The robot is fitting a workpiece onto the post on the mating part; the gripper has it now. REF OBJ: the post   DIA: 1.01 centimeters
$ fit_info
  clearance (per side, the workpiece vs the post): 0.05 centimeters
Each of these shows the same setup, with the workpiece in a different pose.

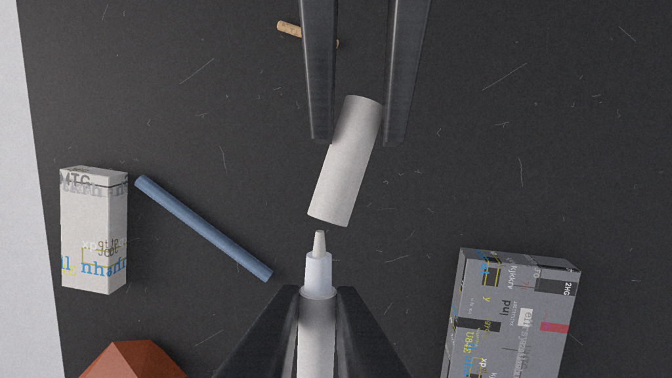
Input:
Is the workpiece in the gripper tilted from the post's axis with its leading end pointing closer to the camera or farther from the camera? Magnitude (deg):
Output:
closer, 12°
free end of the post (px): (319, 231)
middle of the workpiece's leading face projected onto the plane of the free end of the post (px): (326, 231)

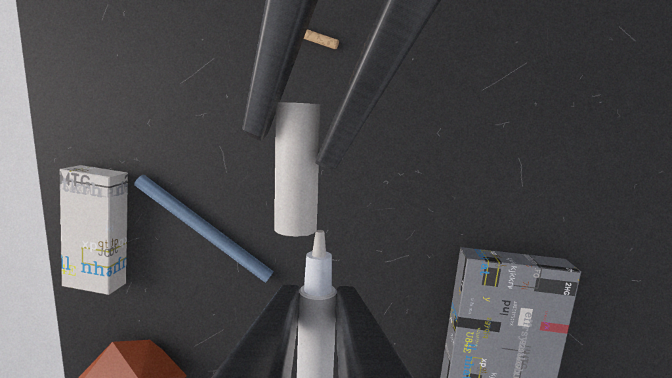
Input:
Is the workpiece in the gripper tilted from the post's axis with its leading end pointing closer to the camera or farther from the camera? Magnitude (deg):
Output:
0°
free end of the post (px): (319, 231)
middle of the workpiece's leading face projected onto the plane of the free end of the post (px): (295, 230)
